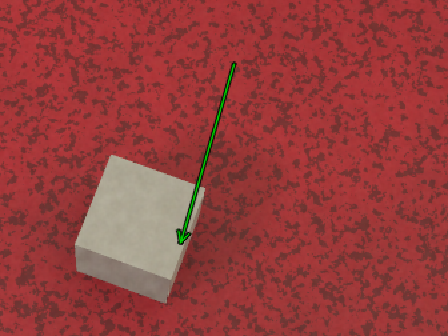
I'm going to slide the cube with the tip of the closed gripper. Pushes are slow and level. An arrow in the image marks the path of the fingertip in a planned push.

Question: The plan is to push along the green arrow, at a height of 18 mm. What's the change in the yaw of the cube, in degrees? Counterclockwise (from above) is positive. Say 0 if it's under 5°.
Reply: -52
